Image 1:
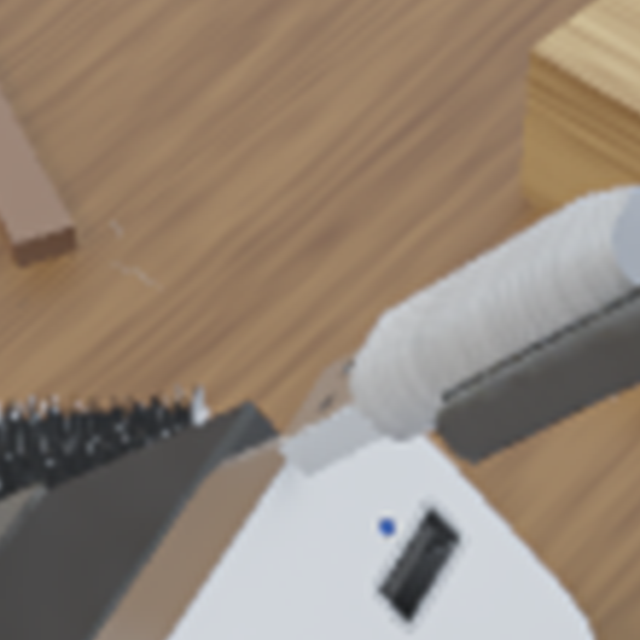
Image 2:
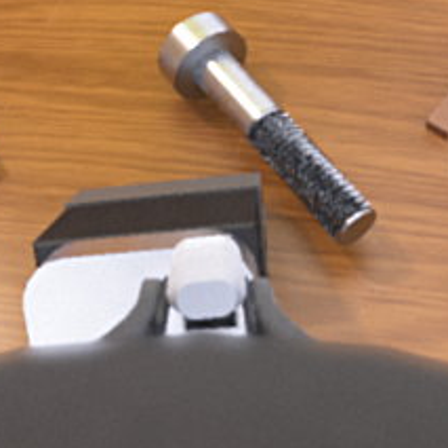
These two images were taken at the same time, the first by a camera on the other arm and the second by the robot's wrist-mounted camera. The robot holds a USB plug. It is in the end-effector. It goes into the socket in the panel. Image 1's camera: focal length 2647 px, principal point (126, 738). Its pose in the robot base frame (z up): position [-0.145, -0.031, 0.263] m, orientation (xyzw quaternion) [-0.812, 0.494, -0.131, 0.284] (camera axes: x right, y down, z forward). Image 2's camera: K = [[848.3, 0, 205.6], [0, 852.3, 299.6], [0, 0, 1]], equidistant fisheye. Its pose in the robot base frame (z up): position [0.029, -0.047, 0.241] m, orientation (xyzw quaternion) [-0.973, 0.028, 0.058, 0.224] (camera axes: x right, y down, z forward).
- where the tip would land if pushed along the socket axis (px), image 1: (306, 426)
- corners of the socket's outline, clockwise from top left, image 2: (182, 311), (235, 307), (237, 327), (185, 331)

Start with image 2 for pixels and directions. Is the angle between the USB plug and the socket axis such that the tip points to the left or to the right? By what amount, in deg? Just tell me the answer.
left, 3 degrees
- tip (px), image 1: (316, 422)
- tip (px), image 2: (206, 246)
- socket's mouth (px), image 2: (210, 319)
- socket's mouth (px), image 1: (420, 564)
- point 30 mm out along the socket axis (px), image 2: (200, 371)
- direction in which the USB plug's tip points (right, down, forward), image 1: [-0.57, 0.26, 0.78]

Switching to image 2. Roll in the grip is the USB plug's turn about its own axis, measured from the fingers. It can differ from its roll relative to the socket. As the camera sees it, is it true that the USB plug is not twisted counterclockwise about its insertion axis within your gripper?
No

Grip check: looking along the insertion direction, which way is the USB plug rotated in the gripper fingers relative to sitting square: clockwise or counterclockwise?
Counterclockwise

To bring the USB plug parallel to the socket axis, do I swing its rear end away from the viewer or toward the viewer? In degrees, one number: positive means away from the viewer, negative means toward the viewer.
+4

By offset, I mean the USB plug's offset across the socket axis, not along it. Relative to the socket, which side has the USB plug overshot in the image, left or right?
Left

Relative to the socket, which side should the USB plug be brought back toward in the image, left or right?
Right

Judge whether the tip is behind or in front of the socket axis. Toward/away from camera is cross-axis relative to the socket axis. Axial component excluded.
in front

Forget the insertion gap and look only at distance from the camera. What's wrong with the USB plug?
Too close to the camera.
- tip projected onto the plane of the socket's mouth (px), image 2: (206, 244)
